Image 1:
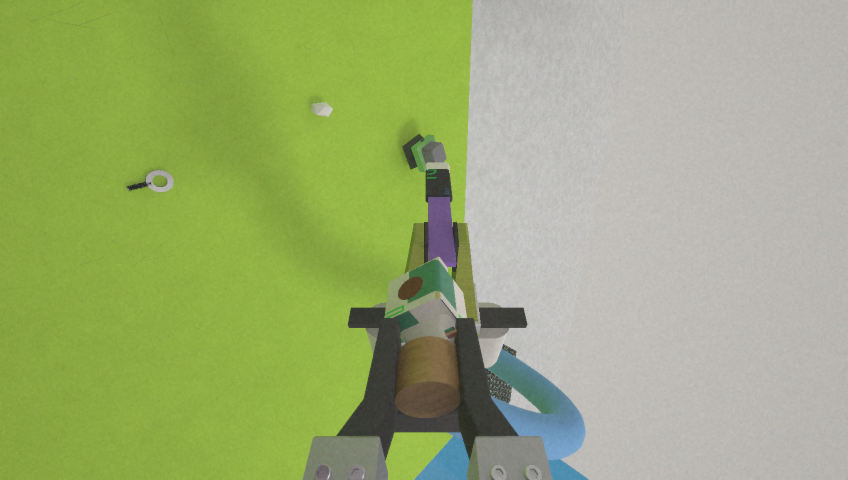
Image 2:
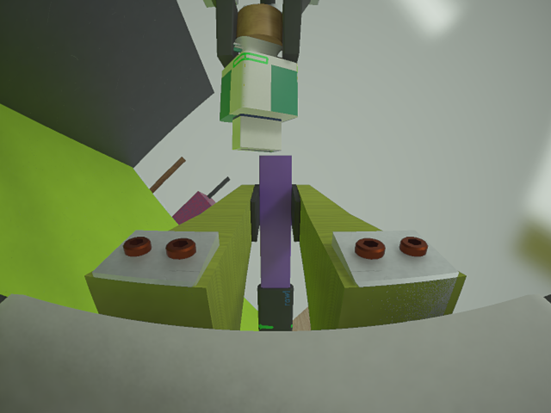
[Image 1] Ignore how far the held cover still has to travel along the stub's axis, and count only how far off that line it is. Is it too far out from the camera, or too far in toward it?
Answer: Too far out from the camera, 1.6 mm.

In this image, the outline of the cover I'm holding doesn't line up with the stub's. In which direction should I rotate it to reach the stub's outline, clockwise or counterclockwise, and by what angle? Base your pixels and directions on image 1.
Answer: Clockwise, 32°.

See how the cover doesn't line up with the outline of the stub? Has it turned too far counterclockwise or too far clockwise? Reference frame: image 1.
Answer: counterclockwise

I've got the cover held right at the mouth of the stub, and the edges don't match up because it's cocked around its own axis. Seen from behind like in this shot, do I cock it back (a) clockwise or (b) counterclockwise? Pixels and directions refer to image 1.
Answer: a

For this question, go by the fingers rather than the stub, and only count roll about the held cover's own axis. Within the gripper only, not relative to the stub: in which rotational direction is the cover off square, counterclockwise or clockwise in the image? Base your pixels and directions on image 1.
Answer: Counterclockwise

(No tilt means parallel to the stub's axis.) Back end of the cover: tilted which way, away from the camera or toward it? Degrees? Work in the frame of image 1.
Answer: Toward the camera, 6°

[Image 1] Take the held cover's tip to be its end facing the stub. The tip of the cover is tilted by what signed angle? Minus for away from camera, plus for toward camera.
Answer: -6°

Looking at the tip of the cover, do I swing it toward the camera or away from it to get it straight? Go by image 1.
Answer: Toward

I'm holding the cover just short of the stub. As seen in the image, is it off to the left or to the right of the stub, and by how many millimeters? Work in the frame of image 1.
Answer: To the left, 7.6 mm
